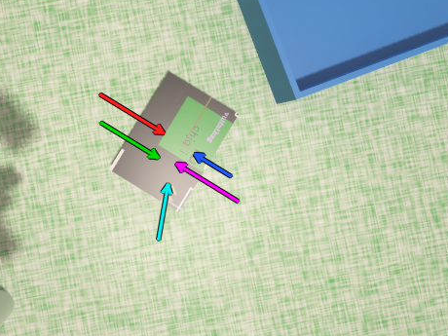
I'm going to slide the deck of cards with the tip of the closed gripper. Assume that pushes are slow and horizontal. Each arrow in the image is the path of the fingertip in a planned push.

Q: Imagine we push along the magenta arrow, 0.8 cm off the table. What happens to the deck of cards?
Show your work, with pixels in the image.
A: The push goes from [237, 201] to [177, 164].
In the image, it goes mostly left.
The center of mass is at [173, 141].
The push's line passes below the center of mass.
Pushing left, below the center of mass, turns it clockwise.
Answer: It slides, and turns clockwise by about 20° (seen from above).
